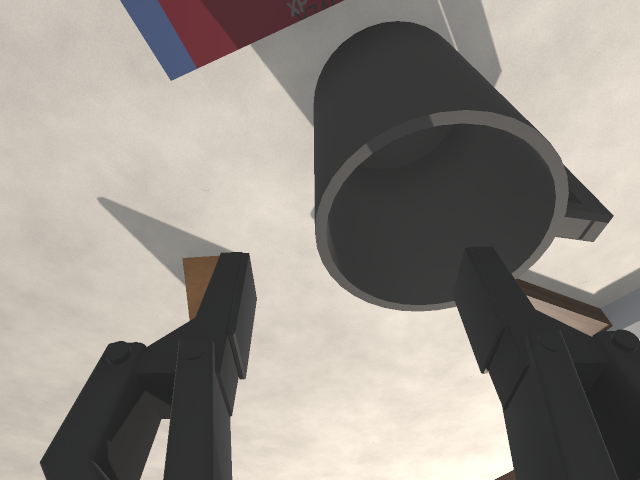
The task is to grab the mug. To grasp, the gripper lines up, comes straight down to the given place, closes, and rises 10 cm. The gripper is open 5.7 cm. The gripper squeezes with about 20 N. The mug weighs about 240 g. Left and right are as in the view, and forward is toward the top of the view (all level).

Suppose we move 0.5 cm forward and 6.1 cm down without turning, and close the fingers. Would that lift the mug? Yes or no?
Yes

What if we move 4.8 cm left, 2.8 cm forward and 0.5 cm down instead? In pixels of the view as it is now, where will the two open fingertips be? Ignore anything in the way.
[48, 181] and [281, 176]

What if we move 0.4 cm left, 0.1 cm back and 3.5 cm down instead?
[254, 208] and [418, 204]

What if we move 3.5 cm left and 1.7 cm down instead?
[147, 238] and [331, 234]

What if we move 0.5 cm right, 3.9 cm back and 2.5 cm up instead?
[274, 432] and [469, 427]
